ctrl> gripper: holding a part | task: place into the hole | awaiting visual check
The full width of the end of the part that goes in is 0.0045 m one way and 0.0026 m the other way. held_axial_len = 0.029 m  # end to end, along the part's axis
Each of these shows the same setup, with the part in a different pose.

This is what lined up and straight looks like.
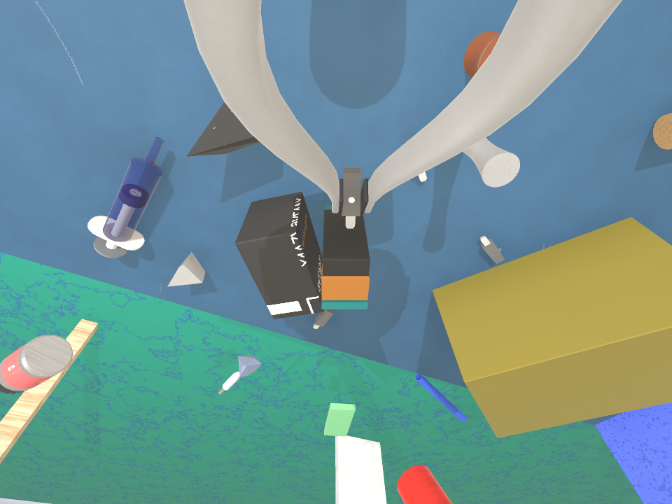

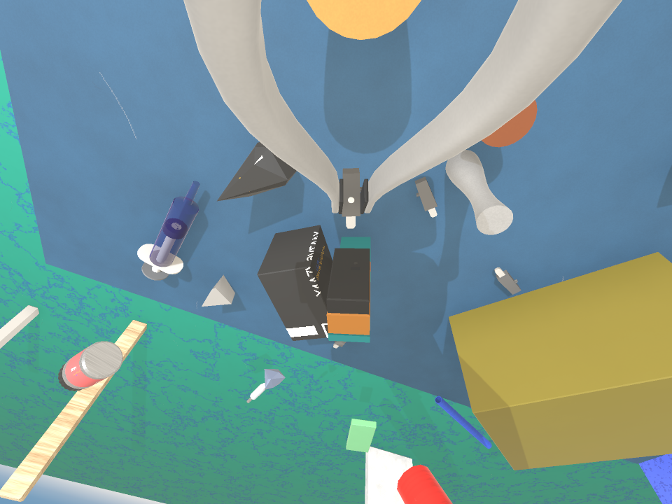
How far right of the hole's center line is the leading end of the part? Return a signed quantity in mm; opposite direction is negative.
-2.1

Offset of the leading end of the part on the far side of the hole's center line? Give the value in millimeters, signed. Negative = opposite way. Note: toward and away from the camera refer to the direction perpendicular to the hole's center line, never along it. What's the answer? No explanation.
-0.6

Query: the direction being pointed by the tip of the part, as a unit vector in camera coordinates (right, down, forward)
[0.03, 0.78, 0.63]

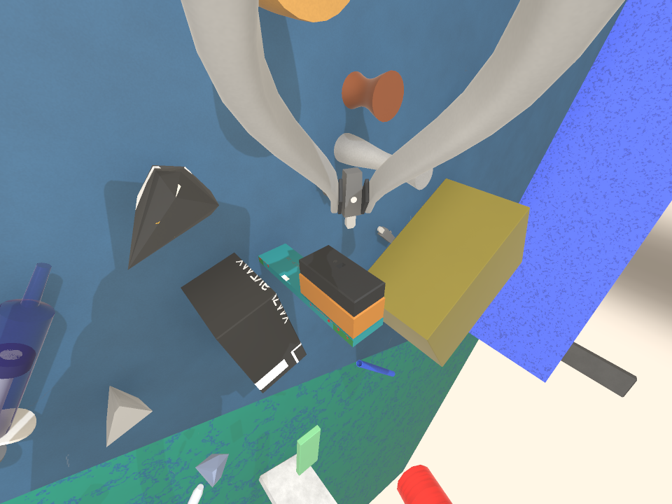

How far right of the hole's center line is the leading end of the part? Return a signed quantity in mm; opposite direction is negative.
4.3

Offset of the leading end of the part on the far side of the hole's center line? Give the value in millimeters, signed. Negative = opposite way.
4.3

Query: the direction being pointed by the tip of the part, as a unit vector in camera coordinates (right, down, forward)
[0.00, 0.78, 0.62]

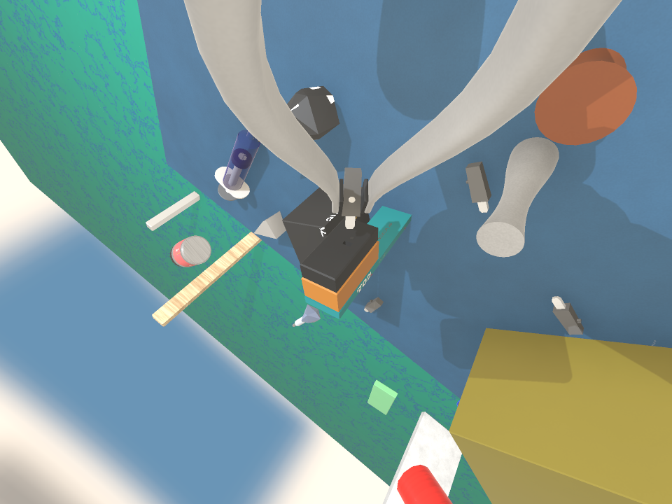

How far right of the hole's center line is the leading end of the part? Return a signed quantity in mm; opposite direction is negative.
1.4

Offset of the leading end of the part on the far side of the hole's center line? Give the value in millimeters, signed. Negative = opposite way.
-0.9

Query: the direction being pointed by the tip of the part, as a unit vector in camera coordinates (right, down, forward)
[-0.02, 0.80, 0.60]

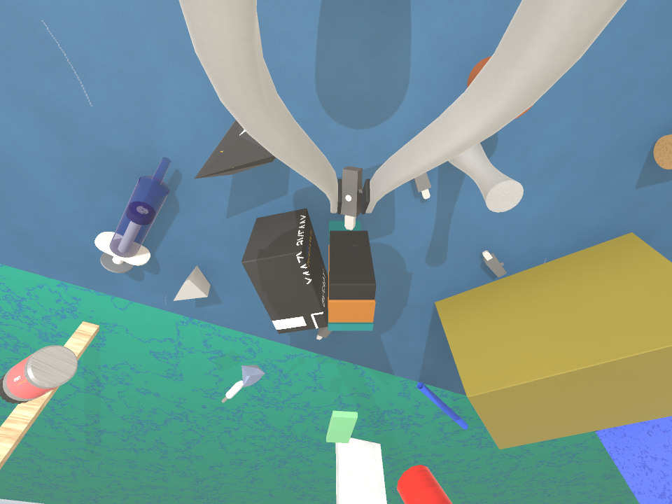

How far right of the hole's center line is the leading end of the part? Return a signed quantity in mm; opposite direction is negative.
-3.4

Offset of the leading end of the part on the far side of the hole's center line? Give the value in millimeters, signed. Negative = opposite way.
3.0

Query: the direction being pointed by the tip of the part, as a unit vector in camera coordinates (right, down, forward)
[-0.01, 0.86, 0.52]
